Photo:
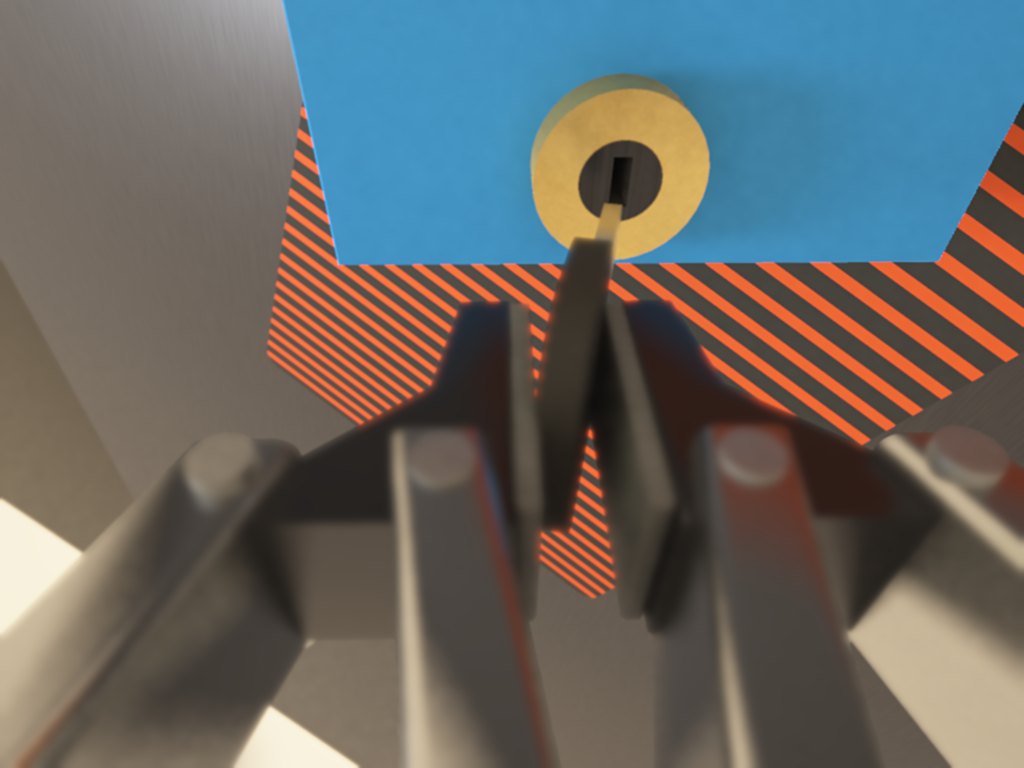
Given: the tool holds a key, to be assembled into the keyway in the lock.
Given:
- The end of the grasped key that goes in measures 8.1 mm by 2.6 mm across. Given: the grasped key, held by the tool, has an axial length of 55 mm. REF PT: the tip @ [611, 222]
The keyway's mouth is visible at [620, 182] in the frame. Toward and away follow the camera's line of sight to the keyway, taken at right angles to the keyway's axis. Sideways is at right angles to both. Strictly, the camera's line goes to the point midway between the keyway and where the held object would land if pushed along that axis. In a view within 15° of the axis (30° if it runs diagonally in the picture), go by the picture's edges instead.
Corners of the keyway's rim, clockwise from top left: [613, 156], [633, 156], [626, 207], [607, 207]
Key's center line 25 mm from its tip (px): [592, 303]
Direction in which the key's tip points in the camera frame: [0.22, -0.60, 0.77]
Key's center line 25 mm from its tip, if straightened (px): [640, 316]
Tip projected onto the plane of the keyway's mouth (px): [602, 191]
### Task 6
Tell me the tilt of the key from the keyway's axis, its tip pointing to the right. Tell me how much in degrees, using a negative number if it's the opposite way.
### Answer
11
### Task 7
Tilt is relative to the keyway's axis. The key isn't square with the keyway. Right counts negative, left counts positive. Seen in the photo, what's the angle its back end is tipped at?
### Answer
11°
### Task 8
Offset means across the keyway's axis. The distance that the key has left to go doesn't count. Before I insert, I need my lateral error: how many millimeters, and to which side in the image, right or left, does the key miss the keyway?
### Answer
3.2 mm, left
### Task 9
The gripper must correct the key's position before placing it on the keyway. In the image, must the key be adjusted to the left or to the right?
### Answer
To the right
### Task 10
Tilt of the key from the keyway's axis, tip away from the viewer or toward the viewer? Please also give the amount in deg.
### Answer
9 degrees away
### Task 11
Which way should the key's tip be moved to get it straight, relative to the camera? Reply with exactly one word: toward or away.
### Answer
toward
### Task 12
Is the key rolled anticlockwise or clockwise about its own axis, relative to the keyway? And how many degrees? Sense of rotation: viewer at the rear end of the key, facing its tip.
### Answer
0 degrees
